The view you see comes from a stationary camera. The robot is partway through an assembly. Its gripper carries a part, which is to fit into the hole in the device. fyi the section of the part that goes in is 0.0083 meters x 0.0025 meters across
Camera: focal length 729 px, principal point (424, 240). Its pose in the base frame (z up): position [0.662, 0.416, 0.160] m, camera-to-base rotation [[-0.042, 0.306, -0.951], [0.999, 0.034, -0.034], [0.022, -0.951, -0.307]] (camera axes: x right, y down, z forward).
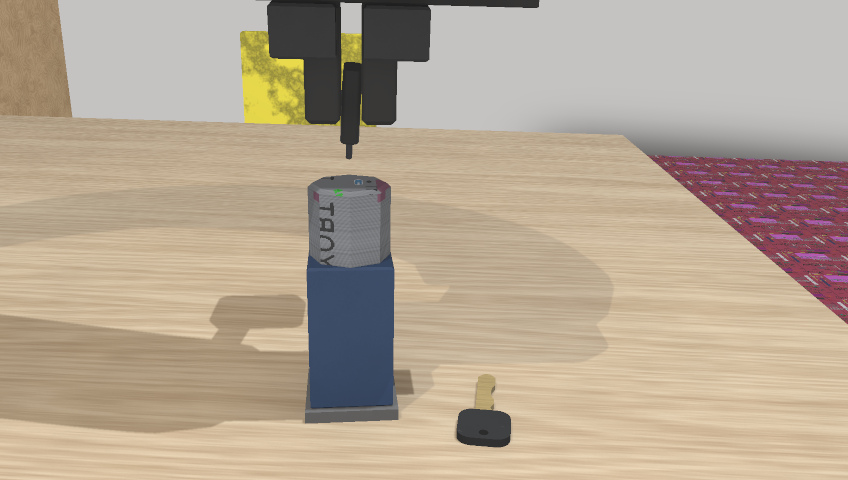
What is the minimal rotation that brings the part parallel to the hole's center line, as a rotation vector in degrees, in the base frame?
[4, -13, 0]
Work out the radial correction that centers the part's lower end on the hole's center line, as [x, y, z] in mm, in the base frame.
[-3.7, 3.2, 0.0]
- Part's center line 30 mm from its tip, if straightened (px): (348, 78)
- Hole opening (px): (358, 182)
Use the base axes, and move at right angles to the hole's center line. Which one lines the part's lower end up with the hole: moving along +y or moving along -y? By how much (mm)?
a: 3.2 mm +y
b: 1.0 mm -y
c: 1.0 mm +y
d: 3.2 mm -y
a
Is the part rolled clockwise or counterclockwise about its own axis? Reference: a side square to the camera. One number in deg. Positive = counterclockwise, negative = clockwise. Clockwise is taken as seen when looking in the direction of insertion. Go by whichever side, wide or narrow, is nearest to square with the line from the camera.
-1
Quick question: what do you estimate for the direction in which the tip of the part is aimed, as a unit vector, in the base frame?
[-0.22, -0.08, -0.97]
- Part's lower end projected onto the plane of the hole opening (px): (349, 184)
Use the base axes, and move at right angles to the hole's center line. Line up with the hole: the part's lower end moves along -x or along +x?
-x
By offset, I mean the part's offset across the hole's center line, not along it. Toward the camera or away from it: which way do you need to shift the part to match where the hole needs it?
Away
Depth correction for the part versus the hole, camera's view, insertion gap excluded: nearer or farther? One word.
farther
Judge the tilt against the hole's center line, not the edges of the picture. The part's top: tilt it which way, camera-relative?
Away from the camera.
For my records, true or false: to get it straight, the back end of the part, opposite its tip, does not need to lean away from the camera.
False
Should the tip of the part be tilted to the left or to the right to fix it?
The tip should be tilted to the right.
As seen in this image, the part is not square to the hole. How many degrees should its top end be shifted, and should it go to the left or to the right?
3 degrees, to the left
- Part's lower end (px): (349, 155)
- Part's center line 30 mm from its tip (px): (352, 82)
